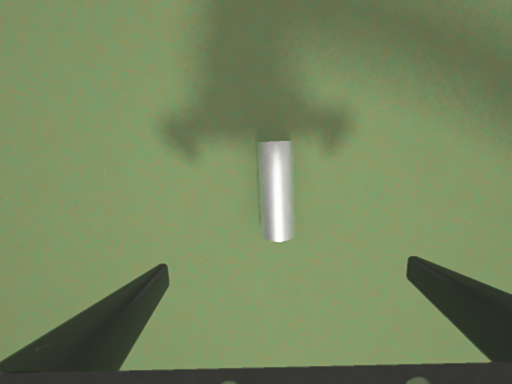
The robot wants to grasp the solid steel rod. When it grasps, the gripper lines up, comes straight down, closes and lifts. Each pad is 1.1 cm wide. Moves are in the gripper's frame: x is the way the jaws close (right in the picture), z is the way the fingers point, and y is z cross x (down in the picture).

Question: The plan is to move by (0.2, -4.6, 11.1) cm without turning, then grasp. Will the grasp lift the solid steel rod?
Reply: Yes
